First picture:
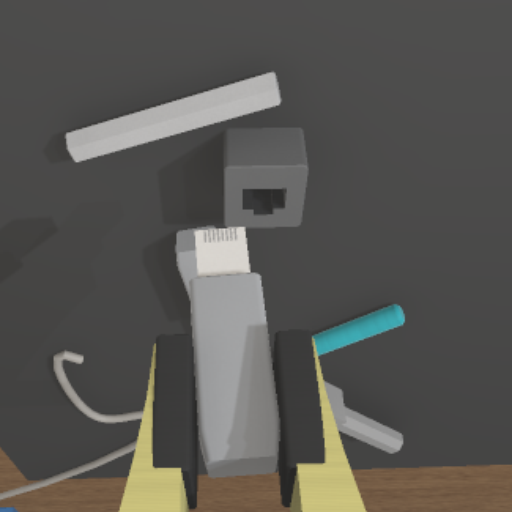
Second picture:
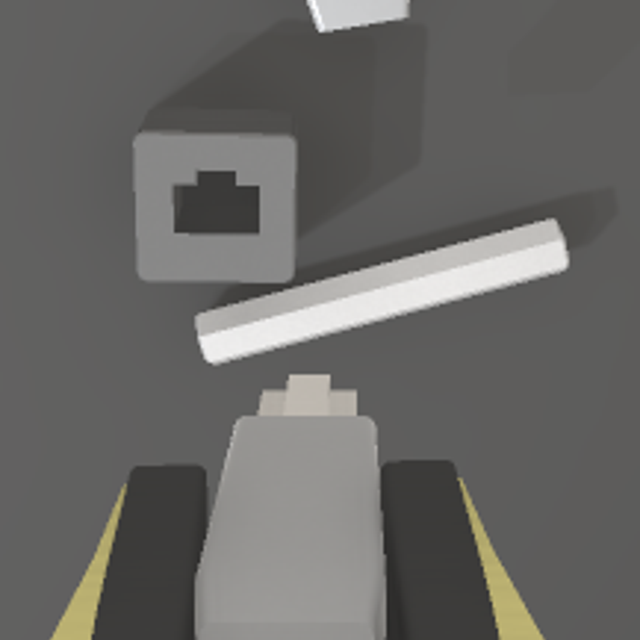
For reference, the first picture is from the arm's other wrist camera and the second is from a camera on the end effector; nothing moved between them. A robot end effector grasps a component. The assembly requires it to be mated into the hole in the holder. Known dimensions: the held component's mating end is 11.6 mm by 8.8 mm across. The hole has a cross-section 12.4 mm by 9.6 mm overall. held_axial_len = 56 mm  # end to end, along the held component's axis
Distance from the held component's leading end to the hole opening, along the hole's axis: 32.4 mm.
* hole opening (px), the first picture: (264, 199)
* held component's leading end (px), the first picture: (219, 237)
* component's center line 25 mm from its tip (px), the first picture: (228, 327)
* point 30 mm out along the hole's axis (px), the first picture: (269, 277)
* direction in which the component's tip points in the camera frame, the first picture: [-0.07, -0.88, 0.47]
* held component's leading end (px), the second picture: (309, 415)
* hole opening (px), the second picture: (216, 209)
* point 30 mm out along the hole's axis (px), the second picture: (205, 280)
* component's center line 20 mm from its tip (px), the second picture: (303, 482)
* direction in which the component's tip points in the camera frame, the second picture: [-0.02, -0.24, 0.97]
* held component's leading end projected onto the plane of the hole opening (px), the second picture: (302, 318)
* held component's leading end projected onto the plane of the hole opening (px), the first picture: (218, 150)
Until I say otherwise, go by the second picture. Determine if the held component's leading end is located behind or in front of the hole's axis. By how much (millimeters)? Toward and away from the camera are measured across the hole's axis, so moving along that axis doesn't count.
17 mm behind
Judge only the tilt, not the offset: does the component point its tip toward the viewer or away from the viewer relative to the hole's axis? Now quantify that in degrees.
6° away
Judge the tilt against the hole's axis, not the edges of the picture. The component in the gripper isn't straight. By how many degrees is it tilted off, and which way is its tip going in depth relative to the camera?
6°, tip away from the camera
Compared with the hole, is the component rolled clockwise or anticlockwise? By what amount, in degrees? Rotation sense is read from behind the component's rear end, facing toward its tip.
1° anticlockwise
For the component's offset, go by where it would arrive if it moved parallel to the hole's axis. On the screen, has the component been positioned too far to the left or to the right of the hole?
It has been positioned too far to the right.
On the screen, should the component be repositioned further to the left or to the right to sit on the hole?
It should be repositioned further to the left.
